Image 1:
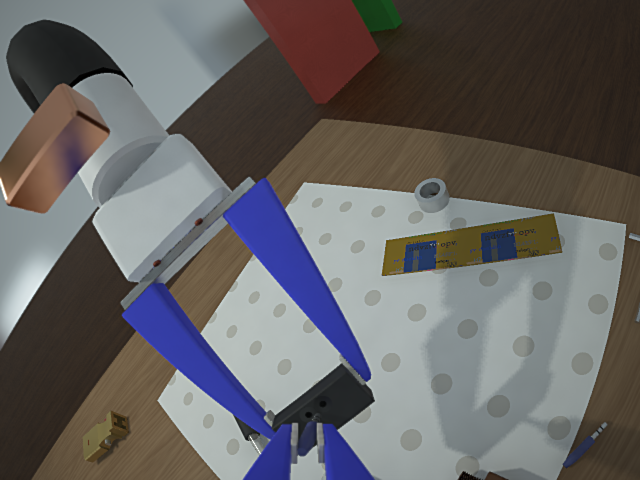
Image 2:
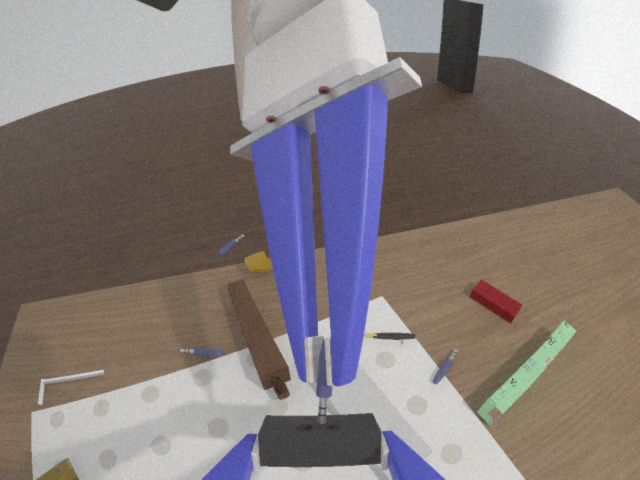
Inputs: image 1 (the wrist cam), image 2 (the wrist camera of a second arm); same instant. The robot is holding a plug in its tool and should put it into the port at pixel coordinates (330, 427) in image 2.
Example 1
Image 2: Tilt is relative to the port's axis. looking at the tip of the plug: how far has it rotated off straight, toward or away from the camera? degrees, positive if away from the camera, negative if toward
+7.5°
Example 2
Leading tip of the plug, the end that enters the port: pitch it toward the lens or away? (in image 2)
Toward the lens
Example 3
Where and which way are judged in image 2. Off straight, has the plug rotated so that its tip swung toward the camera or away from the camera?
Away from the camera
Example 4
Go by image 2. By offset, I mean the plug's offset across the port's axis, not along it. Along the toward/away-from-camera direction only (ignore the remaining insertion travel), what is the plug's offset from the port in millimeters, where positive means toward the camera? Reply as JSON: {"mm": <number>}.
{"mm": -3.3}
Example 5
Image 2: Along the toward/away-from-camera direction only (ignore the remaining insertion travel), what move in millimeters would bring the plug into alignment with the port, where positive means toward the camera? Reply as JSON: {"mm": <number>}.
{"mm": 3.3}
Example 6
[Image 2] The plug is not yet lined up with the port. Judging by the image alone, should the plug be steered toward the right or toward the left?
Toward the right
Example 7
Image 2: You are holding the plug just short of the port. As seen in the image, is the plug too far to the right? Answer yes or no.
No
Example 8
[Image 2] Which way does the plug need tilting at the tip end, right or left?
Right
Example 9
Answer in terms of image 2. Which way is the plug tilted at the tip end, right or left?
Left
